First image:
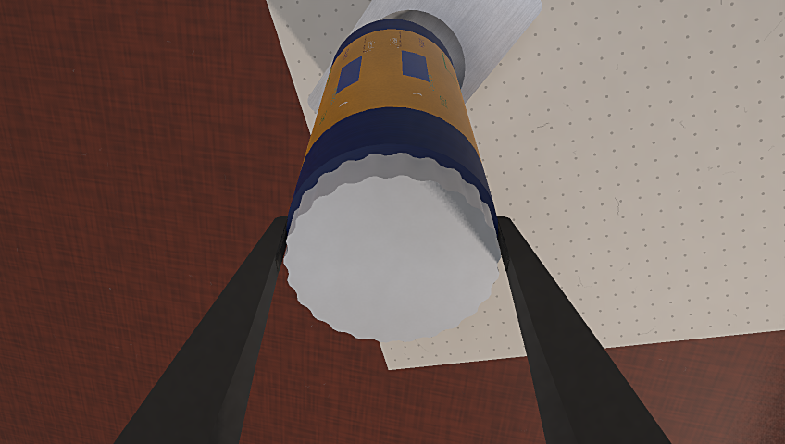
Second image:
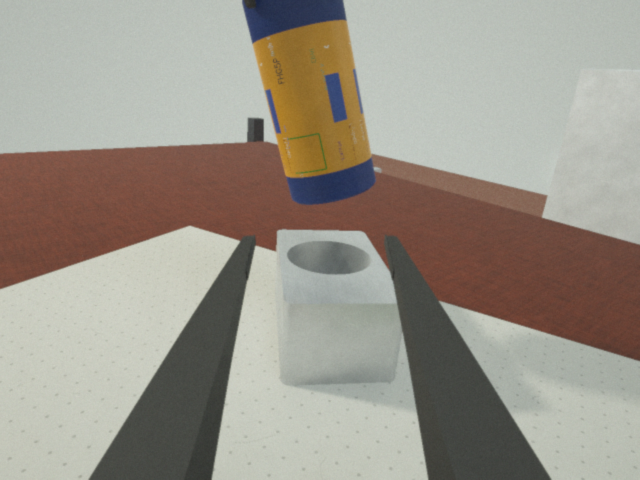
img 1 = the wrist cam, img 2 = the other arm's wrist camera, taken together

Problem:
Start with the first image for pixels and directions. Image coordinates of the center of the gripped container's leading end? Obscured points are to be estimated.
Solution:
(392, 82)
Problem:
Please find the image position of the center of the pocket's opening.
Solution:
(409, 69)
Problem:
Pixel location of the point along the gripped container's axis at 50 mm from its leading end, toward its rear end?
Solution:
(392, 123)
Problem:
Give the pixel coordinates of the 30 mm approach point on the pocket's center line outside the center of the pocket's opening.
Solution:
(400, 75)
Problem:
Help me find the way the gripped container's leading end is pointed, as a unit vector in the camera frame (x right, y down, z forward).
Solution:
[0.00, -0.57, 0.82]
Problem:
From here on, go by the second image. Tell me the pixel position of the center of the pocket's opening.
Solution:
(329, 256)
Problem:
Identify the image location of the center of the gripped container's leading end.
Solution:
(334, 191)
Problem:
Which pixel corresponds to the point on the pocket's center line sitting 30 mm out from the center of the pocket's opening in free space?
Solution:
(332, 220)
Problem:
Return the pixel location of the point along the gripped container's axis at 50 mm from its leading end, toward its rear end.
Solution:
(319, 123)
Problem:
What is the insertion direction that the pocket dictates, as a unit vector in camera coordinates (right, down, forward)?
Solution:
[-0.07, 0.93, 0.36]
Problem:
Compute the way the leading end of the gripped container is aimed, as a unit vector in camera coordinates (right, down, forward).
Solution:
[0.22, 0.92, 0.34]
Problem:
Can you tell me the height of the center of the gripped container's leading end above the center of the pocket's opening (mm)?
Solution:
53 mm
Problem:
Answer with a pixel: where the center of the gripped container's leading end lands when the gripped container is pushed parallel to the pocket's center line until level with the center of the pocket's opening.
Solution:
(328, 256)
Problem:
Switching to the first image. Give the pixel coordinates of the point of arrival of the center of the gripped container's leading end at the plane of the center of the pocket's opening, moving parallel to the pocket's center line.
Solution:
(409, 70)
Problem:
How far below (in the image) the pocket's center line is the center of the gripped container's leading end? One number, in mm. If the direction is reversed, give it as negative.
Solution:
0
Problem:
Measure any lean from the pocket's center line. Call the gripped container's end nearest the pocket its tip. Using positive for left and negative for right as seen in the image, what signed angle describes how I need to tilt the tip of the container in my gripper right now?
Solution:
-11°
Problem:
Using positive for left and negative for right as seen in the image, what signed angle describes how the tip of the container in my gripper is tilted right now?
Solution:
11°
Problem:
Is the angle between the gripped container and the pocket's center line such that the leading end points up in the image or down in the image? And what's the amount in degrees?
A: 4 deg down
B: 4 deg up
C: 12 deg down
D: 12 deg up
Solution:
D
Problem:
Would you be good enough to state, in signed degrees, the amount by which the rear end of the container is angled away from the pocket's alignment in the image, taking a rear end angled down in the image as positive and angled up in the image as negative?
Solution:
+12°
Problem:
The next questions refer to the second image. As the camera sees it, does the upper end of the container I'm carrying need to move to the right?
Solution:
Yes
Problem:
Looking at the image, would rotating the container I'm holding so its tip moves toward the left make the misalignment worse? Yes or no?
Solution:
No
